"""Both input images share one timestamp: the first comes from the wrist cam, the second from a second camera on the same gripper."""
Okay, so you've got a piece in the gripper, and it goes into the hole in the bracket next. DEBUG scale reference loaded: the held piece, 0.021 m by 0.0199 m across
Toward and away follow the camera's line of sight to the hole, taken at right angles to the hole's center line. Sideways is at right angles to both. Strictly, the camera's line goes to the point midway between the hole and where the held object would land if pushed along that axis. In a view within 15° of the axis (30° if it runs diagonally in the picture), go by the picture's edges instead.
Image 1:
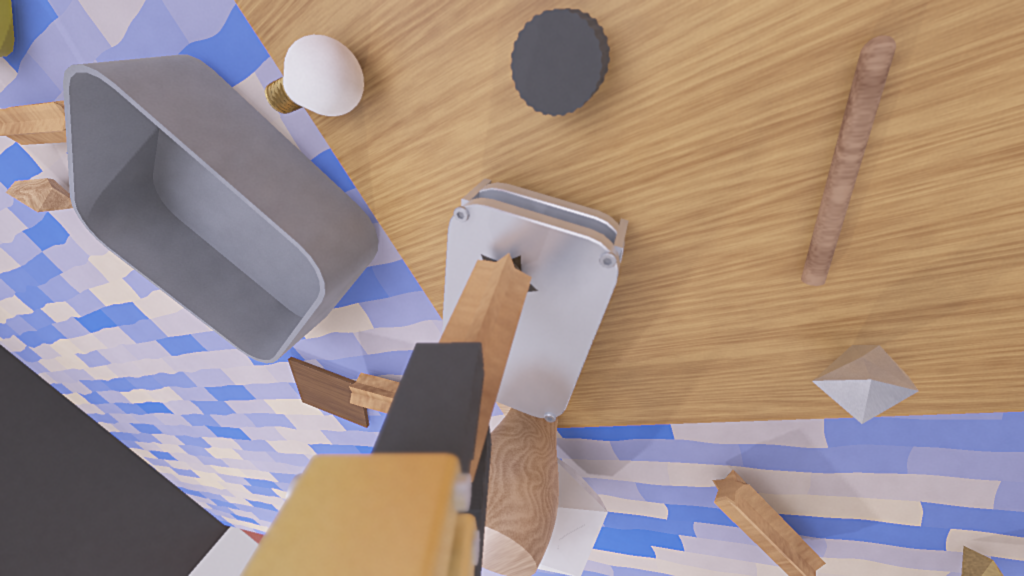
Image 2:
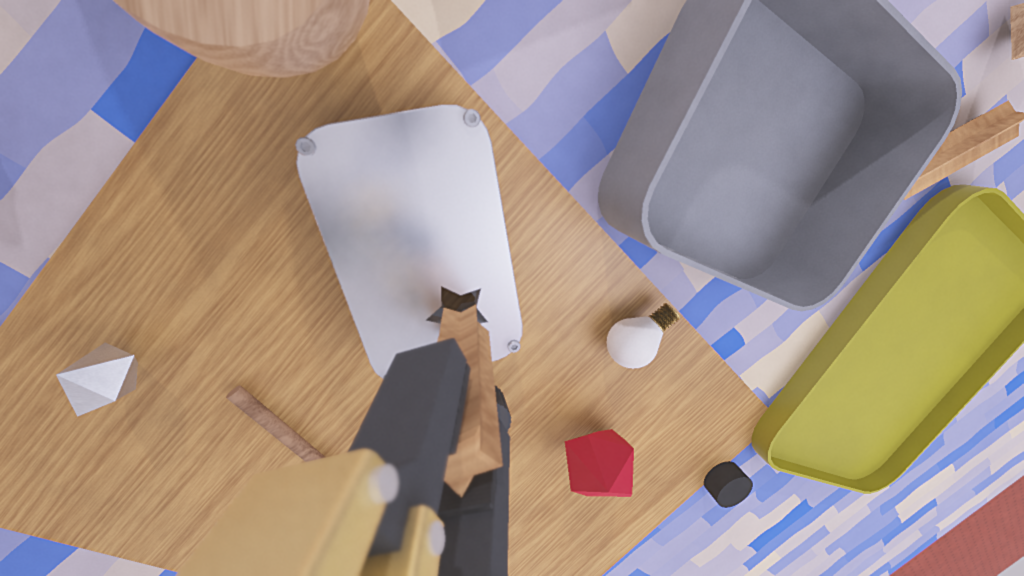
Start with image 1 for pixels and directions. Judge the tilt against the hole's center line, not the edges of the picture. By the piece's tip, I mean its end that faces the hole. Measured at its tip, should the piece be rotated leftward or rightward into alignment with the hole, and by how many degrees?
Rightward, 8°
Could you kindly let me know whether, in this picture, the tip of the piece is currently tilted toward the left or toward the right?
The tip is tilted toward the left.
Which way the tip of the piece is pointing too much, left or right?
It points too much to the left.
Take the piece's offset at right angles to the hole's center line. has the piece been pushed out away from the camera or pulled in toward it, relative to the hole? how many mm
pulled in toward the camera, 4.6 mm
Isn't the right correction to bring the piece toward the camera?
No
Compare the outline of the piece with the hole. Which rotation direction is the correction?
Clockwise
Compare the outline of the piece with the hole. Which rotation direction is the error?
Counterclockwise
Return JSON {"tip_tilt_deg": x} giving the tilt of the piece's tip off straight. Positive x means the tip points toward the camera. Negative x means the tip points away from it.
{"tip_tilt_deg": 3}
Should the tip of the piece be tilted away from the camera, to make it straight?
Yes
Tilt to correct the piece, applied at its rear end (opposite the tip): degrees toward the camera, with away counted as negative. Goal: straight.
3°
